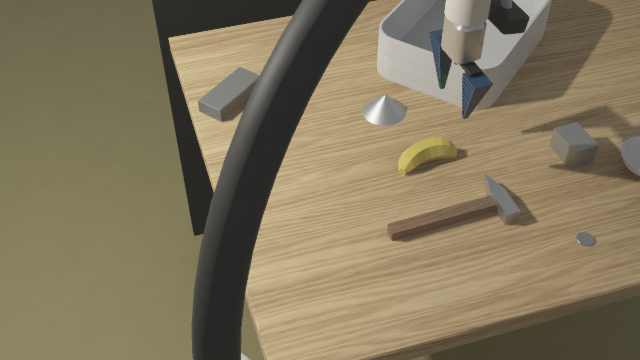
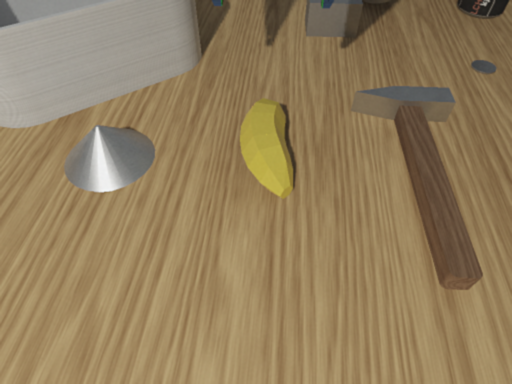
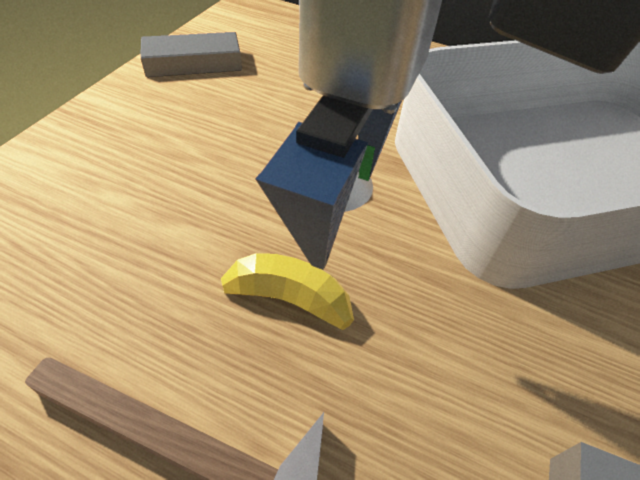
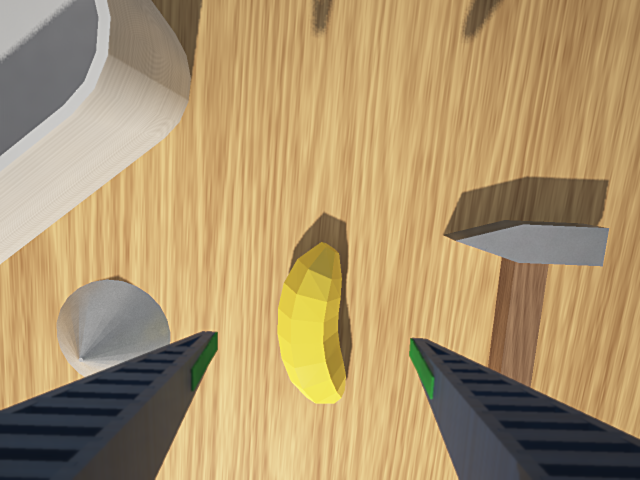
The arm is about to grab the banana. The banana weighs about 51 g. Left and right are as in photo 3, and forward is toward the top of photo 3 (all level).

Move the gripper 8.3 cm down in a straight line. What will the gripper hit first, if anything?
Nothing
